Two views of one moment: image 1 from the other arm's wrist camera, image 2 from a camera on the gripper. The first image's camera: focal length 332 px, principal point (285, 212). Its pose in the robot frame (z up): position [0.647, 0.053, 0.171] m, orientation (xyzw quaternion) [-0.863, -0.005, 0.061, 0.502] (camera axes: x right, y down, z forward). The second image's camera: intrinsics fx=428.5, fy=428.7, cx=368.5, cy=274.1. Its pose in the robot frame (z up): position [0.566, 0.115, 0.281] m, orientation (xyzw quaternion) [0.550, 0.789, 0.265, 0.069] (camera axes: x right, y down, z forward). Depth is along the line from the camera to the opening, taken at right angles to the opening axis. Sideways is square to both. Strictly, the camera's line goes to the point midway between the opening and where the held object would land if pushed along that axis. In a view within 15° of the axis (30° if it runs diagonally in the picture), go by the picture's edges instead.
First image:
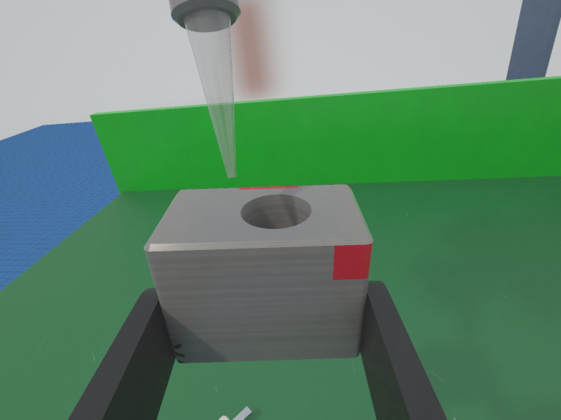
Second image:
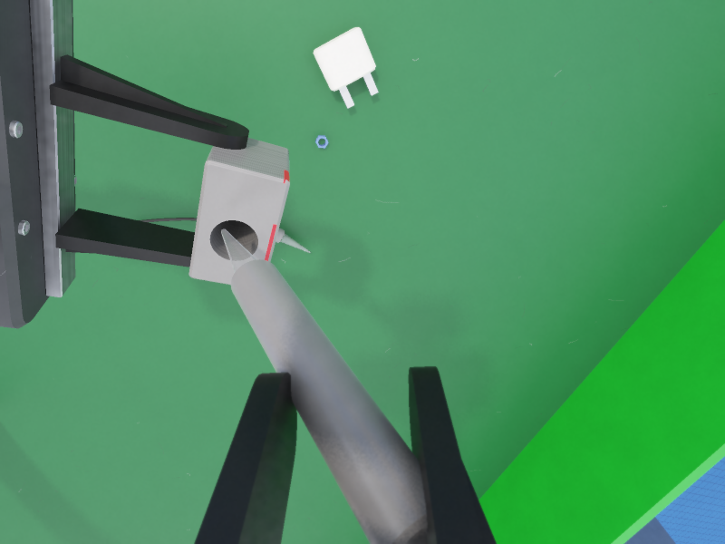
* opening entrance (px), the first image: (276, 210)
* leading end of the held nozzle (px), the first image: (232, 177)
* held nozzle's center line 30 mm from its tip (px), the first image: (208, 27)
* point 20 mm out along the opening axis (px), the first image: (271, 125)
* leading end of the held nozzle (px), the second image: (223, 231)
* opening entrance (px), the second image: (234, 241)
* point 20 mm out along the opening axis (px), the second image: (228, 271)
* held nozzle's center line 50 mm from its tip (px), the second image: (278, 317)
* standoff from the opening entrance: 10 mm
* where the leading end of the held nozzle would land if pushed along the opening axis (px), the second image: (227, 217)
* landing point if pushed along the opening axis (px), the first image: (237, 219)
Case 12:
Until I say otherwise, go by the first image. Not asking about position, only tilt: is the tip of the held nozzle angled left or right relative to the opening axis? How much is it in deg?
right, 4 degrees
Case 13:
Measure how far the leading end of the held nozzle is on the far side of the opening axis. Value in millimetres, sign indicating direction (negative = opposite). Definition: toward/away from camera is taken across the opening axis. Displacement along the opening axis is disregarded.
-3
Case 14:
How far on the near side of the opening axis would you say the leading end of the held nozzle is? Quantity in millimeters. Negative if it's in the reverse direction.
3
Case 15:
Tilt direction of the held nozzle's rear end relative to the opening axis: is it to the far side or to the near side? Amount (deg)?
far side, 21 degrees
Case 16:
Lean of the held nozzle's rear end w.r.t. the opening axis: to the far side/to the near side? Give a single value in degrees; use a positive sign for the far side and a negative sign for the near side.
21
